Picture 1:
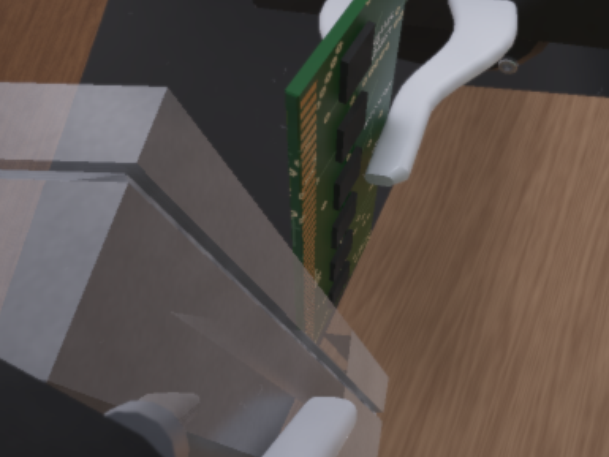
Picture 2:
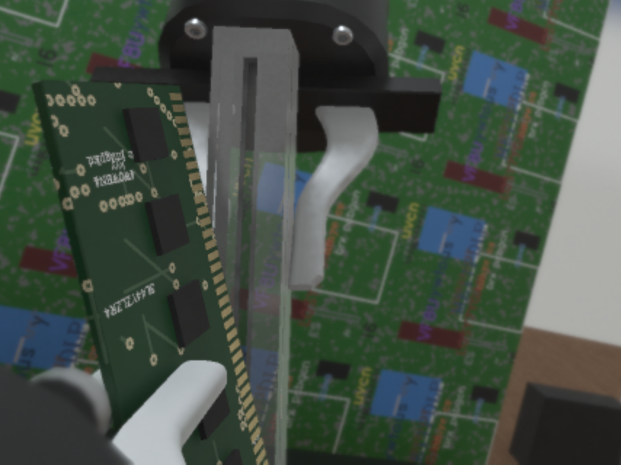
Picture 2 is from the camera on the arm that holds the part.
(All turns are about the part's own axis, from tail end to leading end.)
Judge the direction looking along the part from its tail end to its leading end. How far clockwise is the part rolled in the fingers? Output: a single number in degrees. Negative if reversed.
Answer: -14.0
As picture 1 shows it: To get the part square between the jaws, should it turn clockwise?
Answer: No
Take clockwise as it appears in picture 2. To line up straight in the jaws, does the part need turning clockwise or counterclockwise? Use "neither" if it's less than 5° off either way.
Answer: Clockwise
